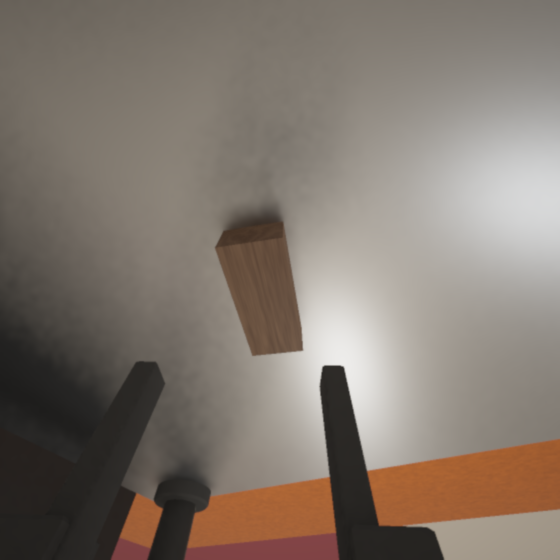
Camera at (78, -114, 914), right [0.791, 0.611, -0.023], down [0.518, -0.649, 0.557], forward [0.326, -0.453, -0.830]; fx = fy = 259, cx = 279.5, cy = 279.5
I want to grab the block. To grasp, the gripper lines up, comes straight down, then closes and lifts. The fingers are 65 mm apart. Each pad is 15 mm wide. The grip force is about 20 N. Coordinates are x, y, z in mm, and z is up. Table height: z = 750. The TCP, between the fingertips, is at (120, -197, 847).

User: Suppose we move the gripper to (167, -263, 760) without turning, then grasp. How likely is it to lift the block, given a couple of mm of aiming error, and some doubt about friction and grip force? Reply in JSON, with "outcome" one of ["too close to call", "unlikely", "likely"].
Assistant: {"outcome": "unlikely"}
